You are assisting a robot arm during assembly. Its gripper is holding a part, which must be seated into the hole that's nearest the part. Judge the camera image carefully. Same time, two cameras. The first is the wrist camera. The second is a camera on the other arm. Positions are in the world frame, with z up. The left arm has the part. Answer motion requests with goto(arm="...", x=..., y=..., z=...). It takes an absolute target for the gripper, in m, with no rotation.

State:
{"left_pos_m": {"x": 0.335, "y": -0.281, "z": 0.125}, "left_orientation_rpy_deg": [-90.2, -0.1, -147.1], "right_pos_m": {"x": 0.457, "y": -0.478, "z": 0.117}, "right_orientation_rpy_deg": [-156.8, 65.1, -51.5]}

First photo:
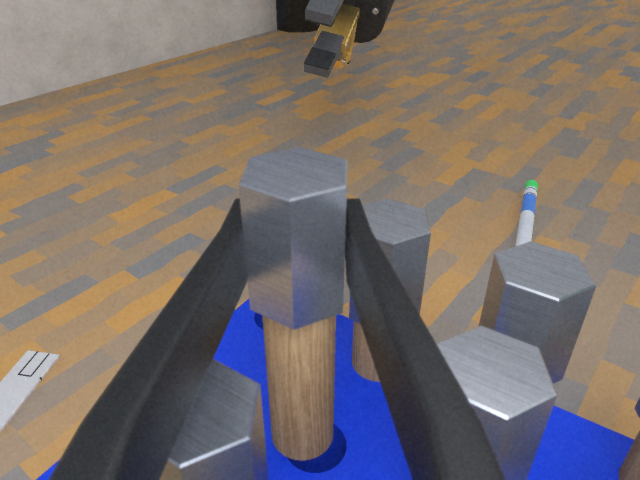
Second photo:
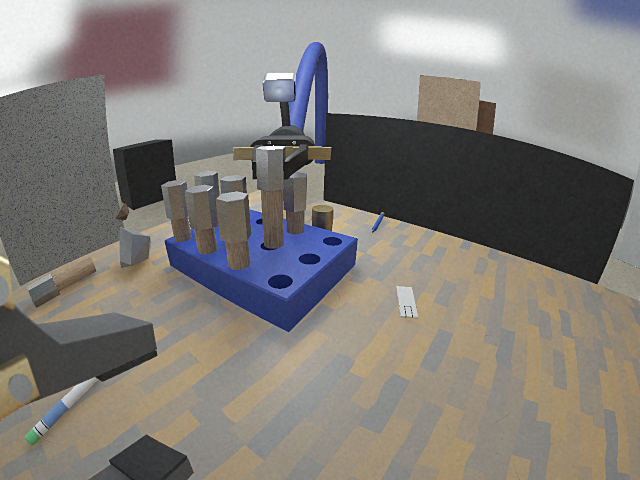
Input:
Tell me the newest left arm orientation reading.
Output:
[-90.2, -0.1, -147.1]
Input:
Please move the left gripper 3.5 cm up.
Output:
goto(arm="left", x=0.335, y=-0.281, z=0.160)
